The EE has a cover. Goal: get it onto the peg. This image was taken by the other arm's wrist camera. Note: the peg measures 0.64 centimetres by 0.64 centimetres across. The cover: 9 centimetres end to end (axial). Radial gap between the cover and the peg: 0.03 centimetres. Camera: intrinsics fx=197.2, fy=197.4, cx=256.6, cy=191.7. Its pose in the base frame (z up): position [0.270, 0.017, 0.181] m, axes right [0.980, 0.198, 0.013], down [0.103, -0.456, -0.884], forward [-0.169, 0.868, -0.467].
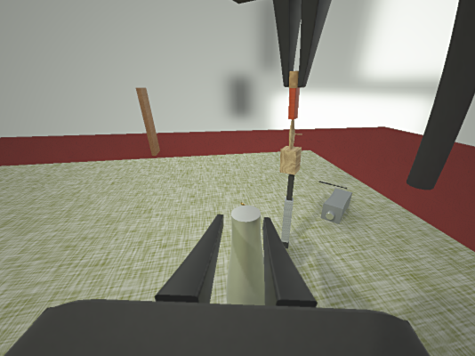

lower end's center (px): (289, 171)
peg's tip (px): (291, 174)
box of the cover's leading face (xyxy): [279, 167, 300, 175]
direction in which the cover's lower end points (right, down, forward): [0.02, 0.89, 0.46]
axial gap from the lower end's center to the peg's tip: 3.2 mm
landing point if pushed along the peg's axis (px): (289, 173)
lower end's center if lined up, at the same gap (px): (292, 171)
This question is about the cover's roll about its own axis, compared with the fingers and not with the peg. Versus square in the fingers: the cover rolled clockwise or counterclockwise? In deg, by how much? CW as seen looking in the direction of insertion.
Can't tell exactly from this view: somewhere between 16° clockwise and 13° counterclockwise. I'd look again from closer, or from another side.
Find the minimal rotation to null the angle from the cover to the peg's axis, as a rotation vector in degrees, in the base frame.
[0, 2, 0]
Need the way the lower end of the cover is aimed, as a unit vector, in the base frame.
[0.04, 0.00, -1.00]
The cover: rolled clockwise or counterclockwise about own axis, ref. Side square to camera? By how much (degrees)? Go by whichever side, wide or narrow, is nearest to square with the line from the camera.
Unclear from this view: somewhere between 41° clockwise and 11° clockwise. A closer look or another angle would help.
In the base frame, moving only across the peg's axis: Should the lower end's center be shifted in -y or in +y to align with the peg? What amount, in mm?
Hard to tell from this view: somewhere between 5.0 mm -y and 7.0 mm +y. I'd look again from closer, or from another side.
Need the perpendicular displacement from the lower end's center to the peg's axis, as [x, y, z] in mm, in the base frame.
[2.2, 0.1, 0.0]
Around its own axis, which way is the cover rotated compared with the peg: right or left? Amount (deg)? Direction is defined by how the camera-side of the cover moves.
Hard to tell from this view: somewhere between 43° left and 13° left. I'd look again from closer, or from another side.
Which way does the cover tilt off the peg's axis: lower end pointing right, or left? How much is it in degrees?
right, 2°
